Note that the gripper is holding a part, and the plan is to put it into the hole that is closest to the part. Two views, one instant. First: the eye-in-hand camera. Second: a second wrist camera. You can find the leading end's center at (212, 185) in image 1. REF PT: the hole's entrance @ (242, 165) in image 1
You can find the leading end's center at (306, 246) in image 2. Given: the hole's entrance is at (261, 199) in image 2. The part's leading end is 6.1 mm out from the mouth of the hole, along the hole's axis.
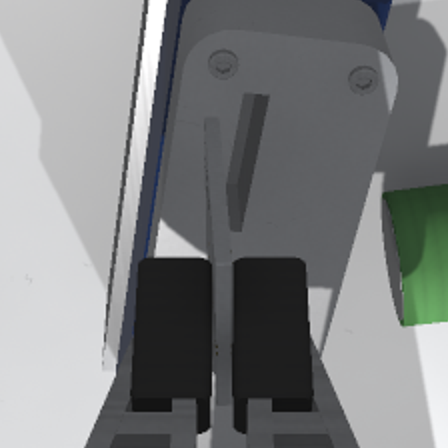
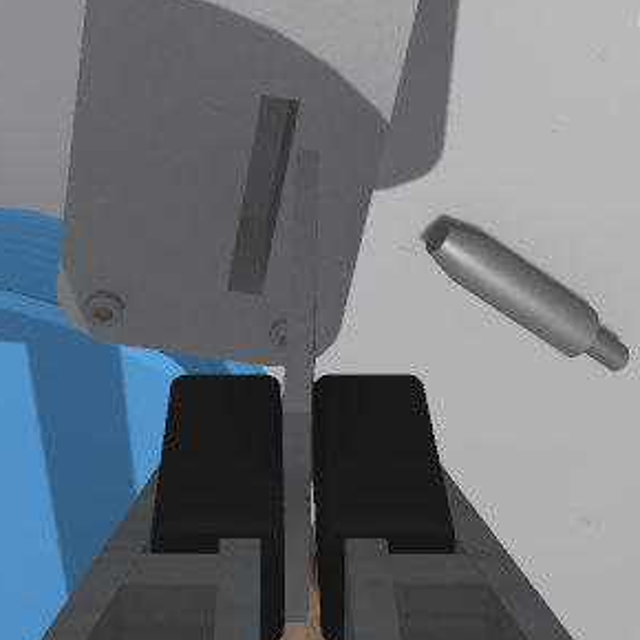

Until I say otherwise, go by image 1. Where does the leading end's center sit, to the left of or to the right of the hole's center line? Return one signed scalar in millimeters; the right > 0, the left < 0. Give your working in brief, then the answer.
Leading end at (212, 185), hole at (242, 165)
Gap along the axis ≈ 6.1 mm
Pushed straight in, it lands at (211, 161)
Its miss has a component of 30.9 px to the left
Scale that way ≈ 6.57 px/mm
Offset = 30.9 / 6.57 = 4.7 mm
Final answer: -4.7

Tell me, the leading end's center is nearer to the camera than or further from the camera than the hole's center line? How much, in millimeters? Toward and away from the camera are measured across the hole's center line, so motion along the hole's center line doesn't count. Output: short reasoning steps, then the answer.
Image 1: leading end at (212, 185), hole at (242, 165)
Image 2: leading end at (306, 246), hole at (261, 199)
Let g be the gap along the axis, d the offset away from image 1's camera, and s the offset to the right in image 1
s ≈ -4.7 mm
In image 1 it looks 2.5 mm out along the axis: 0.58 g + 0.81 d + 0.02 s = 2.5
In image 2 it looks 4.3 mm out along the axis: 0.62 g - 0.78 d + 0.1 s = 4.3
Solving: g = 6.2 mm, d = -1.2 mm
Final answer: 1.2 mm nearer

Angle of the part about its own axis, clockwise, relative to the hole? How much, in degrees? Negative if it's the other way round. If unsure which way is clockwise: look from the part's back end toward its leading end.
-9
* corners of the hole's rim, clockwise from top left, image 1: (243, 92), (269, 95), (241, 232), (217, 229)
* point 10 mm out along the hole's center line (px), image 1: (246, 205)
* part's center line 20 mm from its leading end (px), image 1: (219, 274)
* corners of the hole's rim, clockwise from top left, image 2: (261, 94), (300, 100), (261, 295), (226, 290)
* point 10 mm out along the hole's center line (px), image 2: (257, 264)
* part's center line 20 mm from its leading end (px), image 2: (300, 402)
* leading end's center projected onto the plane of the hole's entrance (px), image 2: (307, 207)
